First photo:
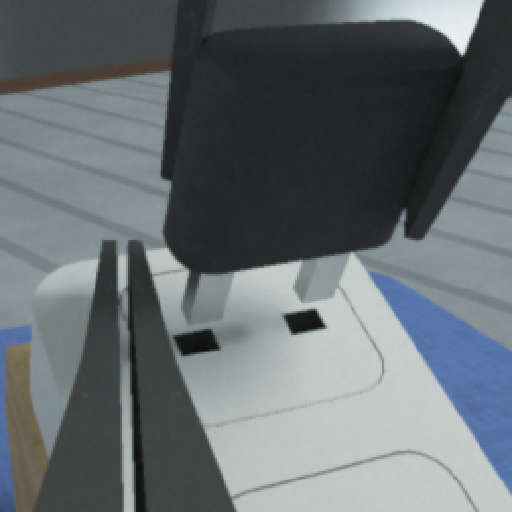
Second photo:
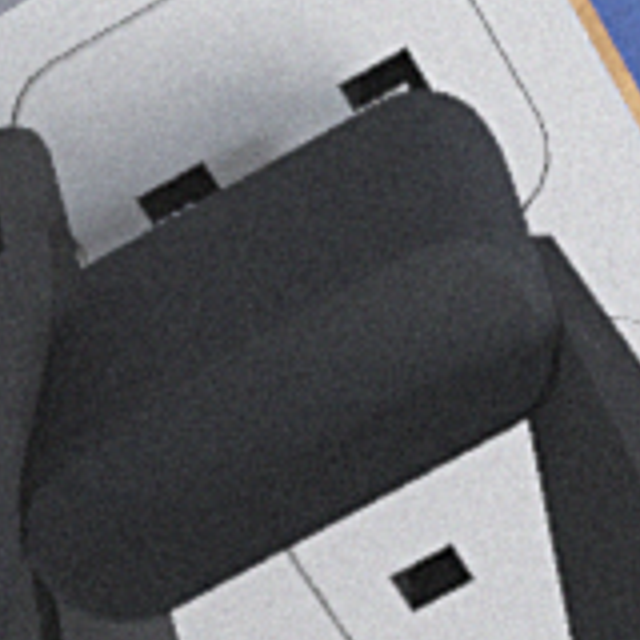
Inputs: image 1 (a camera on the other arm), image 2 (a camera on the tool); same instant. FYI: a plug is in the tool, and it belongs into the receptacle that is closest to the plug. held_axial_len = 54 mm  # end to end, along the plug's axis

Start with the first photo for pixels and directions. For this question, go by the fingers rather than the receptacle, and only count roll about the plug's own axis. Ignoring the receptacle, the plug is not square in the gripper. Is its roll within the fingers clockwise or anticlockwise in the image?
Anticlockwise
